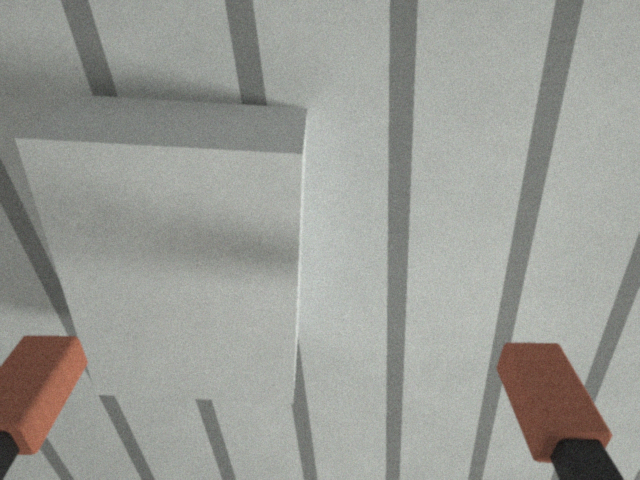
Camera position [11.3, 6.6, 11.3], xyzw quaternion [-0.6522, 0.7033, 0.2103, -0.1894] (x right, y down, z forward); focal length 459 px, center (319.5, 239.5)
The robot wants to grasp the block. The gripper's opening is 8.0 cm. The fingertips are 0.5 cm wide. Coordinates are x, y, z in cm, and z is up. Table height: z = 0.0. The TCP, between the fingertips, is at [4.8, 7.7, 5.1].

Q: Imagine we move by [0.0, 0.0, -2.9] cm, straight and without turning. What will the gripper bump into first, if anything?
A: The block
